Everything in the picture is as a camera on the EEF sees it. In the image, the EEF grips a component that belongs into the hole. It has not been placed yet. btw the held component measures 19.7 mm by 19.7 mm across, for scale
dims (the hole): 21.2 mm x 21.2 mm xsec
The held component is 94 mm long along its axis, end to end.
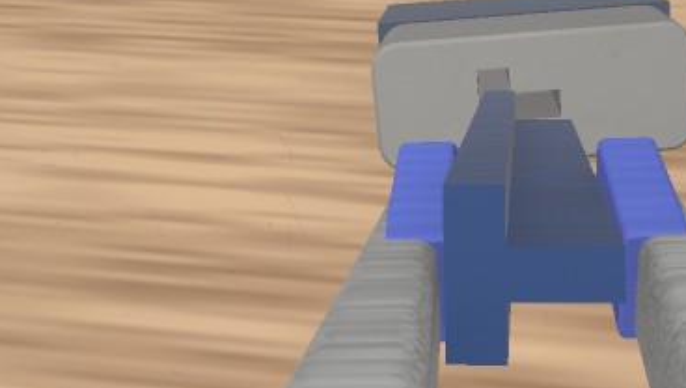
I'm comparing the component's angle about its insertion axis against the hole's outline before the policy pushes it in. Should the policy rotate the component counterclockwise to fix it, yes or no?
Yes.
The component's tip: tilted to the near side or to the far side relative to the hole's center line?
far side
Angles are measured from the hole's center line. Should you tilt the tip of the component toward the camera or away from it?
toward
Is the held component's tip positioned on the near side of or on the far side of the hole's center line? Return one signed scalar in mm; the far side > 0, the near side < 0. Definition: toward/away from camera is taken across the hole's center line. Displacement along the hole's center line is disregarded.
-0.6
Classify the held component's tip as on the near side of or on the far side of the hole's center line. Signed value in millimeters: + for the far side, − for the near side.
-0.6
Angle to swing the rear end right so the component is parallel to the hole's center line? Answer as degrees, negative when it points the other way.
+2
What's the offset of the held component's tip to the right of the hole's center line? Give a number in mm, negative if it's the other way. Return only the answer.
+0.5
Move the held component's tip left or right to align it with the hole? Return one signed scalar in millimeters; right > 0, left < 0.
-0.5
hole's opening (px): (520, 106)
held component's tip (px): (528, 132)
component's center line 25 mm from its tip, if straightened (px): (538, 173)
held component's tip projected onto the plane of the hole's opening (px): (521, 103)
